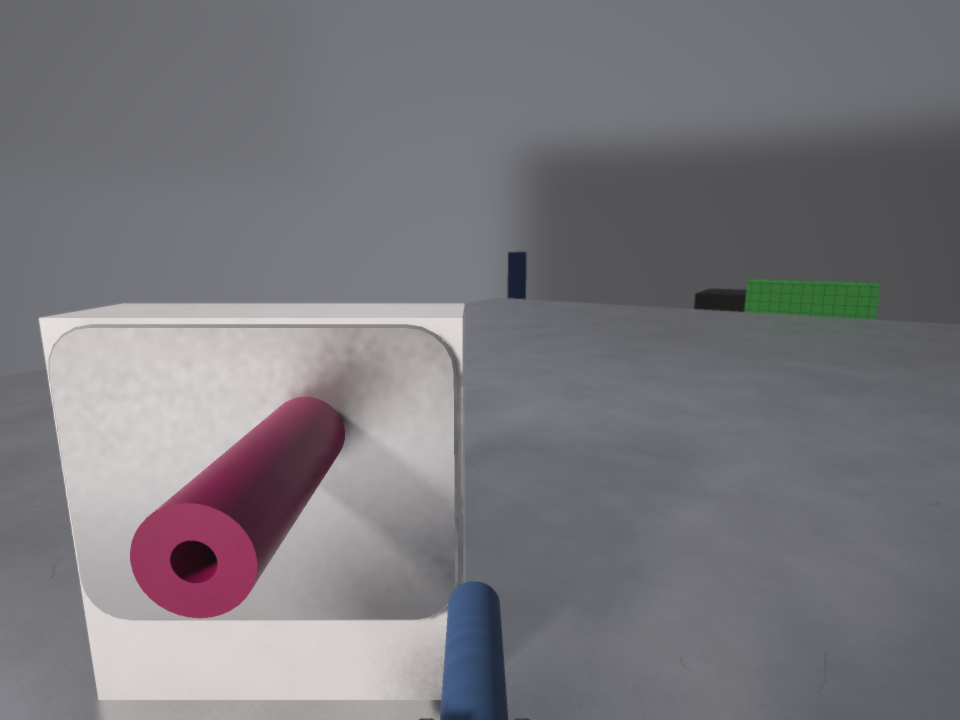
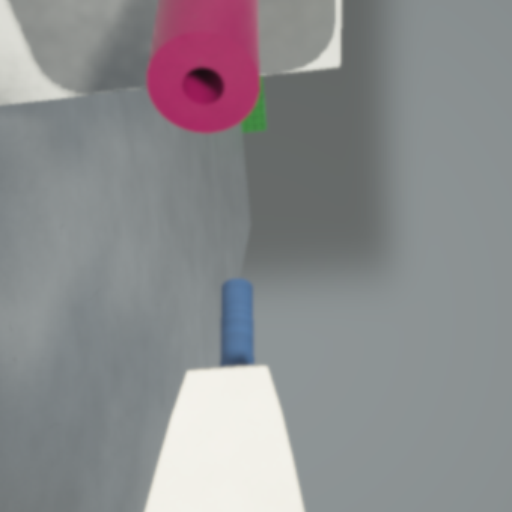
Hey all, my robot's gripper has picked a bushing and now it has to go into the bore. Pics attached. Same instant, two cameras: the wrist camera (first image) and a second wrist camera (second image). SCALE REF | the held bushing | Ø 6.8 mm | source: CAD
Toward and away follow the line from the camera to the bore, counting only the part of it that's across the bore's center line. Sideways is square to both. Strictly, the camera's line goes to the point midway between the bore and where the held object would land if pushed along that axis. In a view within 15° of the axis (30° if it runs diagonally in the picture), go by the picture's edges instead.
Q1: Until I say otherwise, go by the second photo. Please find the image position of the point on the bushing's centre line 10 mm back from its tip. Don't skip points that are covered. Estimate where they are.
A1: (237, 326)
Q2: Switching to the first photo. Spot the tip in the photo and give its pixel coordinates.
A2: (474, 604)
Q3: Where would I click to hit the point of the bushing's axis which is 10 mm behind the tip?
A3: (474, 659)
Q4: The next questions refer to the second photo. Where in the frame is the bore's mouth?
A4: (203, 86)
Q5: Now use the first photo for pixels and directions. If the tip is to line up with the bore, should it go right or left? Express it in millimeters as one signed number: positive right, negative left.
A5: -38
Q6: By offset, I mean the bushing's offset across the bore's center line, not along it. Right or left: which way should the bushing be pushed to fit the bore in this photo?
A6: It should be pushed to the left.
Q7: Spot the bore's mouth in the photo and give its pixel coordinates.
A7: (193, 562)
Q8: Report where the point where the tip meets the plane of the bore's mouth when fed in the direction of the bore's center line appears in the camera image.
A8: (474, 559)
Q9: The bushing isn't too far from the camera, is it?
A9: No, it isn't.
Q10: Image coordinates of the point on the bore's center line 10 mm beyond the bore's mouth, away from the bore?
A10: (156, 603)
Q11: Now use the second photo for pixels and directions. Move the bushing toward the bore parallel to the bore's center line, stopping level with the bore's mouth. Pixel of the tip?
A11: (237, 249)
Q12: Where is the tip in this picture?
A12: (237, 287)
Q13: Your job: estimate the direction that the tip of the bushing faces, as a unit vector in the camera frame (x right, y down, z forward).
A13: [0.00, -0.83, 0.56]
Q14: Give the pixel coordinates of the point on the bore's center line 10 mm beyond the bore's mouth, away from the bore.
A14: (200, 124)
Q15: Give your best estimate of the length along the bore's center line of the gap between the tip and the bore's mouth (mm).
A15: 11
